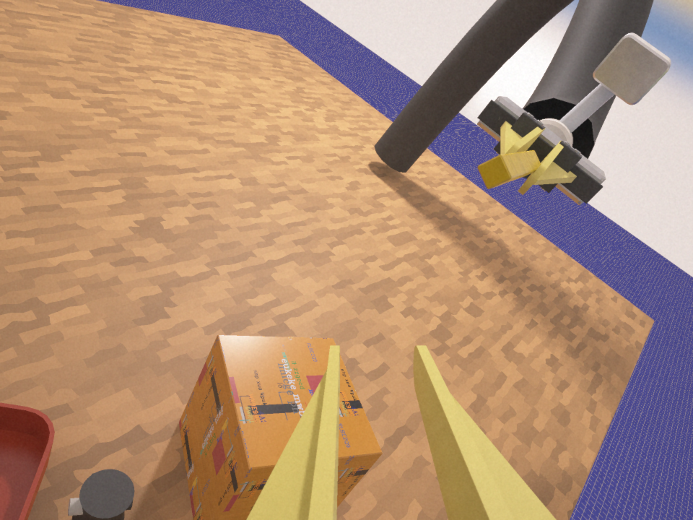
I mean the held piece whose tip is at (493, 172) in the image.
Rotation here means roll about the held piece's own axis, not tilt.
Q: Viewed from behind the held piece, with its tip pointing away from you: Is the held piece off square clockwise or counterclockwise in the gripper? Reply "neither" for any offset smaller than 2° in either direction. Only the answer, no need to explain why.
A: Counterclockwise
